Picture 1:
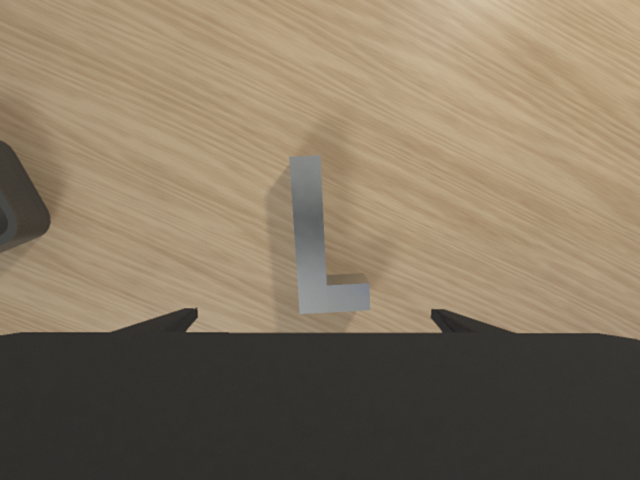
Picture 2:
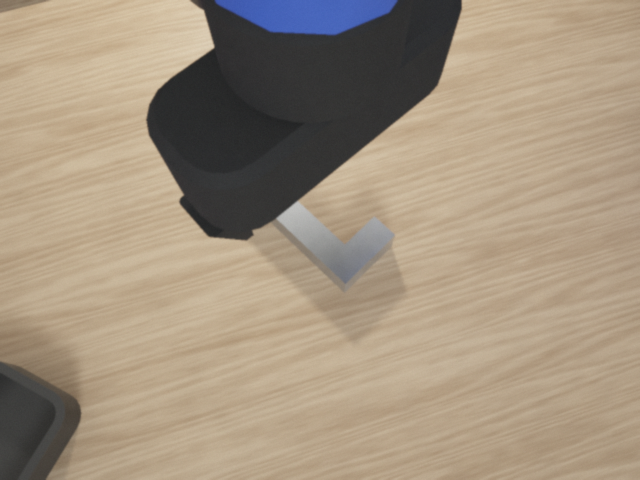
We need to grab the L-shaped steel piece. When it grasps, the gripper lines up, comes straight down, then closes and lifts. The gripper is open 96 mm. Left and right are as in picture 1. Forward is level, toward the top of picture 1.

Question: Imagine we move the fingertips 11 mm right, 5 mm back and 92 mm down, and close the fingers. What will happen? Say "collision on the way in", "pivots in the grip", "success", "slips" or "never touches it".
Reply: success

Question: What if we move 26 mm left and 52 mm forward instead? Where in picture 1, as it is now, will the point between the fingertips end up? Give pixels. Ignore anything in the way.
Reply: (245, 184)

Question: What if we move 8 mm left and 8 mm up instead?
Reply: (295, 322)

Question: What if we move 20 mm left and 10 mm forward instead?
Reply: (264, 291)

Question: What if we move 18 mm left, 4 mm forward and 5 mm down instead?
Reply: (273, 297)
